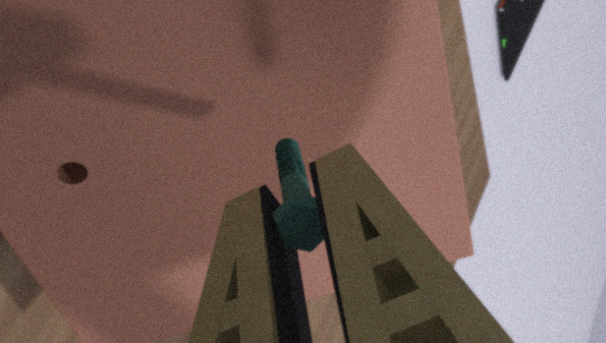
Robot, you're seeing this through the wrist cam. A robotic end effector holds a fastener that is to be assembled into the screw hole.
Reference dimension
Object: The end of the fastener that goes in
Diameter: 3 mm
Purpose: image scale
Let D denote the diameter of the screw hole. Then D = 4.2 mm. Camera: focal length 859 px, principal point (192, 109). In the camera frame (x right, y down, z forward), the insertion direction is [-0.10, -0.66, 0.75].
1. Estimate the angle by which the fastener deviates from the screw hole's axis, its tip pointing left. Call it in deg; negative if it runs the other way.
-6
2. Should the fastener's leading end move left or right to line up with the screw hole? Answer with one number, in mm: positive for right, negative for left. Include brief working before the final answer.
Tip at (287, 149), screw hole at (72, 173)
Gap along the axis ≈ 8.3 mm
Pushed straight in, it lands at (275, 104)
Its miss has a component of 209.8 px right
Scale that way ≈ 7.69 px/mm
Offset = 209.8 / 7.69 = 27.3 mm
So: -27.3
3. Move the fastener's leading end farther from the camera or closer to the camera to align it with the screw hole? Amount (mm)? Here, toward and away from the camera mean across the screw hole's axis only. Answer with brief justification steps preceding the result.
Tip at (287, 149), screw hole at (72, 173)
Gap along the axis ≈ 8.3 mm
Pushed straight in, it lands at (275, 104)
Its miss has a component of 44.9 px closer to the camera
Scale that way ≈ 5.59 px/mm
Offset = 44.9 / 5.59 = 8.0 mm
So: farther, 8.0 mm
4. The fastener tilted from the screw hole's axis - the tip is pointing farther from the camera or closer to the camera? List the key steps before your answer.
If it were straight, the fastener would be seen about 45° from end-on
It's seen about 17° from end-on
Its rear end leans 45 - 17 = 28° closer to the camera, so its tip points farther from the camera
So: farther
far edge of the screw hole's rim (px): (74, 184)
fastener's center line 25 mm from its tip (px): (302, 226)
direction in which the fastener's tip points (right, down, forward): [0.05, -0.24, 0.97]
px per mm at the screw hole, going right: 7.6
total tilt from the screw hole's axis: 29°
